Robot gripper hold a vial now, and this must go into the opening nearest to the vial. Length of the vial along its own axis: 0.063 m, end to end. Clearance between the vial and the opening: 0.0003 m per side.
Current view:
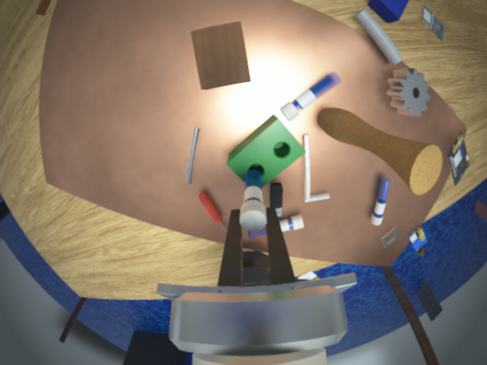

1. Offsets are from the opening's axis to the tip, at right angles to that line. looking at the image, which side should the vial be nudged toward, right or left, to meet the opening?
right

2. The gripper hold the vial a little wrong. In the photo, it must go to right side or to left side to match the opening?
Right side

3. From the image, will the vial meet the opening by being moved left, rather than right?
No

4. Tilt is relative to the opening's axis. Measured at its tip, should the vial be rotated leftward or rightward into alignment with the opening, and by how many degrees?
Leftward, 2°

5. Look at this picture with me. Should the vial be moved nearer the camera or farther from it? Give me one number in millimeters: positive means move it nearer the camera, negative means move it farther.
+3.3 mm
